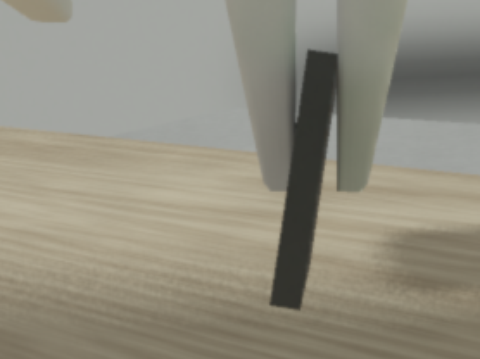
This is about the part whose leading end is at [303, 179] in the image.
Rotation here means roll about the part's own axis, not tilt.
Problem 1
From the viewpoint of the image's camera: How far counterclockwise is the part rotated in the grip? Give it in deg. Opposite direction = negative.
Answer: -8
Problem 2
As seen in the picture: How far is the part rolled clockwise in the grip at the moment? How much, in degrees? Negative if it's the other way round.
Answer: 8
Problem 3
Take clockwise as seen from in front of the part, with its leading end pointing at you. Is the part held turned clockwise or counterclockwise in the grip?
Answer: Clockwise
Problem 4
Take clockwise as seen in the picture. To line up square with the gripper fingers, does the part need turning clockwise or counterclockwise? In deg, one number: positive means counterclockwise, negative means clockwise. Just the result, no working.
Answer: 8
